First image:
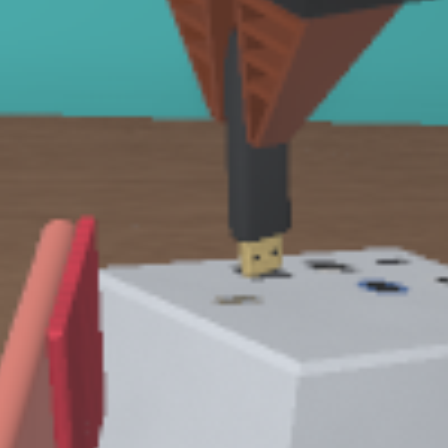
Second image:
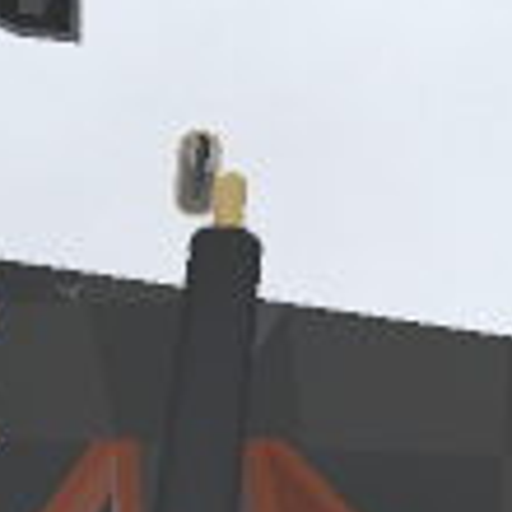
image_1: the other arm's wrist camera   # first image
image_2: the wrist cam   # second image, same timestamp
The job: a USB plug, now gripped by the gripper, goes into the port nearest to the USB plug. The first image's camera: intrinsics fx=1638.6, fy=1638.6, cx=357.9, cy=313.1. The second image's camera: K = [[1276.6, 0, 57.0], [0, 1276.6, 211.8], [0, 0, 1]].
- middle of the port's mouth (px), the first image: (237, 300)
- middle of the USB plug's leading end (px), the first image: (261, 270)
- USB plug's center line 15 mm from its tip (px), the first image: (259, 189)
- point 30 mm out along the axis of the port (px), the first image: (255, 132)
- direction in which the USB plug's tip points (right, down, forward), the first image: [0.01, 0.91, 0.41]
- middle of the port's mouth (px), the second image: (197, 174)
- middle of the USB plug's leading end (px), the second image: (229, 203)
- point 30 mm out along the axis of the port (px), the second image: (145, 404)
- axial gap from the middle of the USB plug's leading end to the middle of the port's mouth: 6.2 mm
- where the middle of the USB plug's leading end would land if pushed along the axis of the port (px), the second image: (237, 163)
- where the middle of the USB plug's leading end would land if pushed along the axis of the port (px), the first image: (258, 304)

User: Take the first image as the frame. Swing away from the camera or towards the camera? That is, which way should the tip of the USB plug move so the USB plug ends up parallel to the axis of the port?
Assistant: towards

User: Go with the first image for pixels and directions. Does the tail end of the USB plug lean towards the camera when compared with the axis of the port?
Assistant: yes

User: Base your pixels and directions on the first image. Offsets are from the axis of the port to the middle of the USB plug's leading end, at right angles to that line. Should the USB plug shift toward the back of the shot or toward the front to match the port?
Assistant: Toward the back

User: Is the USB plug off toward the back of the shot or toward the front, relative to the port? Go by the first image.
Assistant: Toward the front

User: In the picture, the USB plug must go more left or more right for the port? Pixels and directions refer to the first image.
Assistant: More left

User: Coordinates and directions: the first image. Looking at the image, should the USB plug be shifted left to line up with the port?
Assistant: Yes

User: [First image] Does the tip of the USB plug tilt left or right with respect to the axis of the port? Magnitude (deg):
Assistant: 7 deg right

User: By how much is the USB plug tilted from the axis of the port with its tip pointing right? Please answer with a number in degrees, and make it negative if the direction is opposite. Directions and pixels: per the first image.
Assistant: 7

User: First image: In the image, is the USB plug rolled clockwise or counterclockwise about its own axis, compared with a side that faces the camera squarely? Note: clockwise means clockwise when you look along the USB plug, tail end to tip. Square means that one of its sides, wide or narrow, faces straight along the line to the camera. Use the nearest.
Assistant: counterclockwise

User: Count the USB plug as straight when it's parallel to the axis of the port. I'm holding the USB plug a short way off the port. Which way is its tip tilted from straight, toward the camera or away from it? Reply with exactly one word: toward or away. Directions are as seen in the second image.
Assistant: toward

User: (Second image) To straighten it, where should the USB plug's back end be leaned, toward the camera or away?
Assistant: It should be leaned toward the camera.
